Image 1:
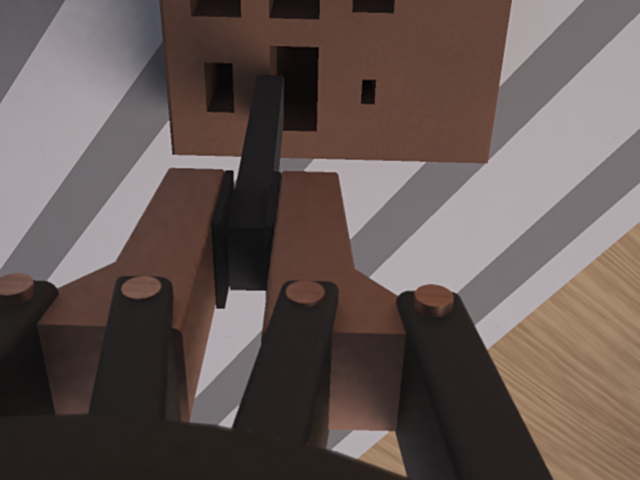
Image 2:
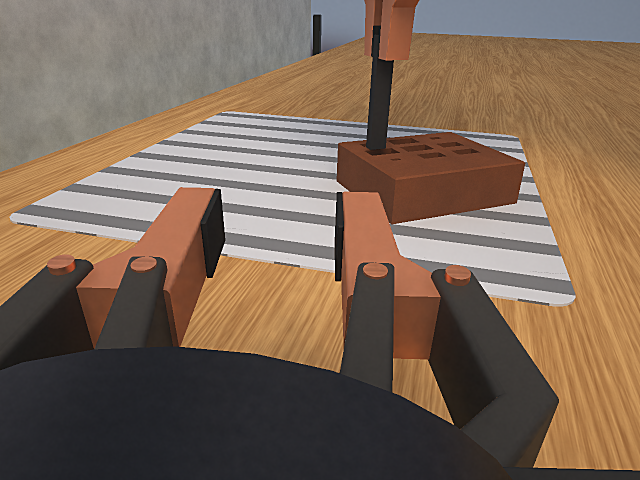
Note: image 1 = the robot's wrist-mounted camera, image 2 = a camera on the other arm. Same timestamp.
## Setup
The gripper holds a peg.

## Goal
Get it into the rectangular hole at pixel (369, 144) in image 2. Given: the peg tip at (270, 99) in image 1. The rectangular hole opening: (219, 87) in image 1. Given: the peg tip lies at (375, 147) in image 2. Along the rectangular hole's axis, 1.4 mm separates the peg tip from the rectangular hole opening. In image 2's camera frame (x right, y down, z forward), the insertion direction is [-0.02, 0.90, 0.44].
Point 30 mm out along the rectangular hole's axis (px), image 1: (200, 140)
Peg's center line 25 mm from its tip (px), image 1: (264, 143)
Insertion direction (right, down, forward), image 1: [0.01, -0.52, 0.86]
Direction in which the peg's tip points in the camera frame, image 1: [0.00, -0.52, 0.86]
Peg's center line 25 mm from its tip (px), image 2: (379, 109)
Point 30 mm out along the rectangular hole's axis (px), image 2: (372, 99)
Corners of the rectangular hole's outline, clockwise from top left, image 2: (359, 144), (375, 142), (379, 145), (363, 146)
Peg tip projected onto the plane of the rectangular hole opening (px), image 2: (375, 149)
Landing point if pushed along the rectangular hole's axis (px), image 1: (271, 97)
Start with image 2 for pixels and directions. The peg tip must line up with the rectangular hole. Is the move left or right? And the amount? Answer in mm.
4.2 mm left
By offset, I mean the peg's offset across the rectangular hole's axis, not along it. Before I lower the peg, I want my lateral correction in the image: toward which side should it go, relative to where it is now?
The left.
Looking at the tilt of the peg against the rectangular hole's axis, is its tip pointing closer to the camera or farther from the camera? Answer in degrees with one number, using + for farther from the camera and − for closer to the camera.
1
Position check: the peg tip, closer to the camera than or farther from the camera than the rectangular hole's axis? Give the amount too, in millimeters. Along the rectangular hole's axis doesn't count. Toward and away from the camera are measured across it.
11.3 mm closer
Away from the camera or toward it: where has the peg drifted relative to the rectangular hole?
Toward it
